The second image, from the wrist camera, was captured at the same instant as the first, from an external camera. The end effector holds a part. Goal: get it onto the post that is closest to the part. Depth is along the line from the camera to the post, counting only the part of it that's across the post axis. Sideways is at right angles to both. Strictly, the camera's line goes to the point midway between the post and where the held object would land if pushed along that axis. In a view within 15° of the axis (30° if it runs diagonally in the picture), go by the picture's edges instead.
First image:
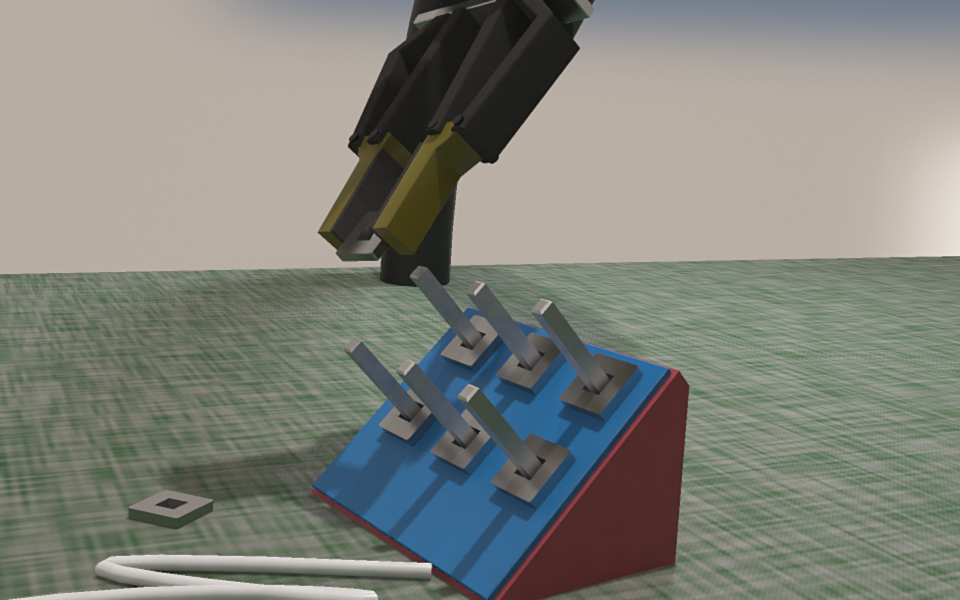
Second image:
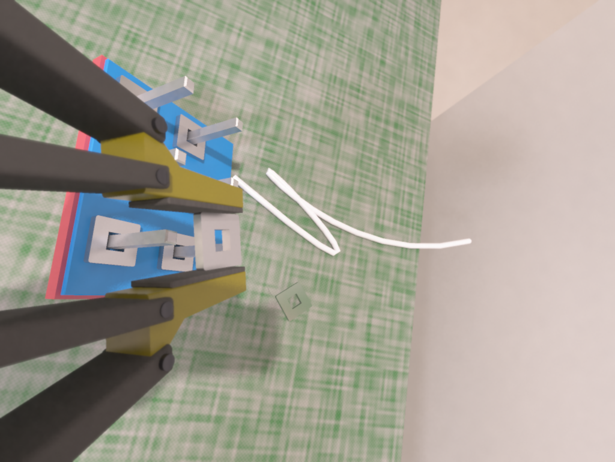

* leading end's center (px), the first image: (375, 240)
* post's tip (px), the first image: (417, 271)
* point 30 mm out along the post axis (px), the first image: (375, 218)
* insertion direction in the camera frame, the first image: [0.53, 0.68, 0.52]
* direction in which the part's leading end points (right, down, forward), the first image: [0.53, 0.68, 0.52]
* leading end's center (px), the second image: (214, 240)
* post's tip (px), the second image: (172, 237)
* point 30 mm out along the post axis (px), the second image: (221, 232)
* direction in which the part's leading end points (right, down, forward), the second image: [-0.90, 0.07, 0.44]
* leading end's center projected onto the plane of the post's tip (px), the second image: (179, 243)
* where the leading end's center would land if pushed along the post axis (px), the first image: (407, 278)

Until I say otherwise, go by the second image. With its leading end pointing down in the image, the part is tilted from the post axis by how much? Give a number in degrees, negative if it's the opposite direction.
0

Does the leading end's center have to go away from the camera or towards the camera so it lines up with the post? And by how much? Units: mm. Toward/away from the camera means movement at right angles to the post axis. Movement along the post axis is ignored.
4.0 mm towards

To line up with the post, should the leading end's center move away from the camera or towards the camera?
towards

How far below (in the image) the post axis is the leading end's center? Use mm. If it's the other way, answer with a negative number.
3.3

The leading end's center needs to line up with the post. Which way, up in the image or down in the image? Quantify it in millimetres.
3.3 mm up

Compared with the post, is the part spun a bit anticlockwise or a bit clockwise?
anticlockwise

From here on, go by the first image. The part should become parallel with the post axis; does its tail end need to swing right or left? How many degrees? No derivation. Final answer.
0°
